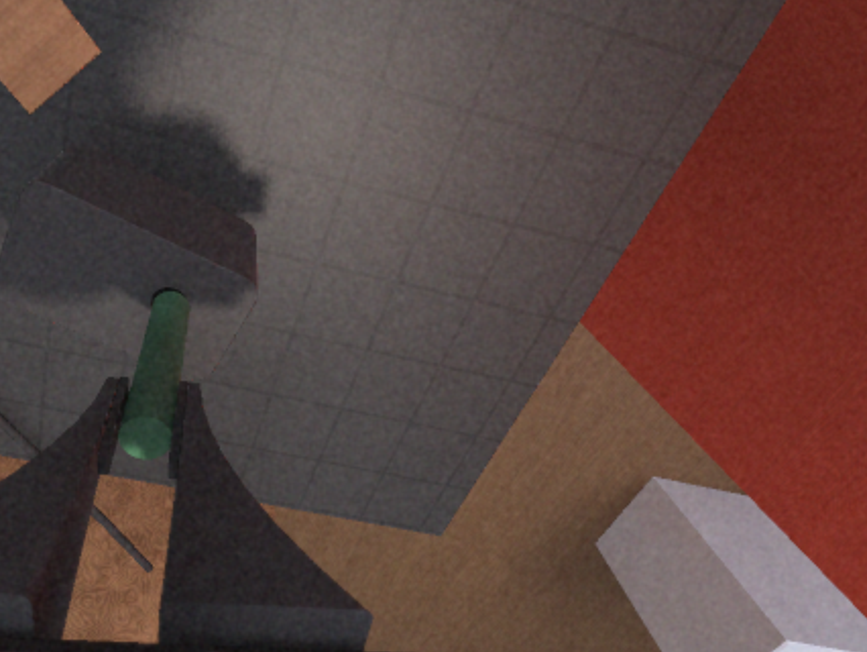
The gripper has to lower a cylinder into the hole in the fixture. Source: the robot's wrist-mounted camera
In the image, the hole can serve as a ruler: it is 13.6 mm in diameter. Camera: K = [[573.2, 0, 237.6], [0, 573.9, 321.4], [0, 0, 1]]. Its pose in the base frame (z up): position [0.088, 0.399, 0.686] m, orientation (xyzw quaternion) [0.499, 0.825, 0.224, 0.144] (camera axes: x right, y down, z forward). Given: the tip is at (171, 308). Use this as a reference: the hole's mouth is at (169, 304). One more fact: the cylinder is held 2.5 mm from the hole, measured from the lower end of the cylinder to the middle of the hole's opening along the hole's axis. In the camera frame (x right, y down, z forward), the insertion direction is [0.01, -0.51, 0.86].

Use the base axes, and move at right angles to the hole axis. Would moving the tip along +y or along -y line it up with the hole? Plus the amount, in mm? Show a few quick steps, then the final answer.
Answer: Move right ≈ -1.0 mm, along [-0.22, 0.98, 0.00]
Move farther from the camera ≈ 0.1 mm, along [0.98, 0.22, 0.00]
y: -1.0 × 0.98 + 0.1 × 0.22 = -1.0 mm
Answer: 1.0 mm -y
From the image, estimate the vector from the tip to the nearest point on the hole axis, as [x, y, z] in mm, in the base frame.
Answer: [0.3, -1.0, 0.0]
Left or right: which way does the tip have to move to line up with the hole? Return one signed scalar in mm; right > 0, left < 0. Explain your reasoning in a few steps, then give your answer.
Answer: Tip at (171, 308), hole at (169, 304)
Gap along the axis ≈ 2.5 mm
Pushed straight in, it lands at (172, 304)
Its miss has a component of 2.9 px right
Scale that way ≈ 2.82 px/mm
Offset = 2.9 / 2.82 = 1.0 mm
Answer: -1.0
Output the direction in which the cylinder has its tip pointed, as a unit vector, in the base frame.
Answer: [0.06, 0.00, -1.00]
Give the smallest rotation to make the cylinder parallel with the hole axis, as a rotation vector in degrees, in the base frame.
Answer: [0, 3, 0]
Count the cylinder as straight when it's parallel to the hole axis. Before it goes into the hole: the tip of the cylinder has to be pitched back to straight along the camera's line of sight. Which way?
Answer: Toward the lens
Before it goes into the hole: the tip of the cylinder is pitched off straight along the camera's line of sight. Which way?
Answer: Away from the lens
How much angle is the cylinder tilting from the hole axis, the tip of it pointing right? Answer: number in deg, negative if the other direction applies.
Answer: -1
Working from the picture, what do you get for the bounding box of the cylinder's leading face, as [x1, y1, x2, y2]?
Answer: [152, 291, 190, 324]
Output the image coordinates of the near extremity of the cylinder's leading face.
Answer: (175, 291)
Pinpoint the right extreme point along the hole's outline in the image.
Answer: (187, 308)
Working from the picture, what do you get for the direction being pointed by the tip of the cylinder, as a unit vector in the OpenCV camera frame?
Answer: [-0.01, -0.47, 0.88]
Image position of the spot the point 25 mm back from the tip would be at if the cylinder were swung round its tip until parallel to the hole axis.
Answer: (162, 347)
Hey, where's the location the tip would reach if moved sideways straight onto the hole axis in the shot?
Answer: (168, 307)
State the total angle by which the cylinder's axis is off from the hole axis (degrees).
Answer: 3
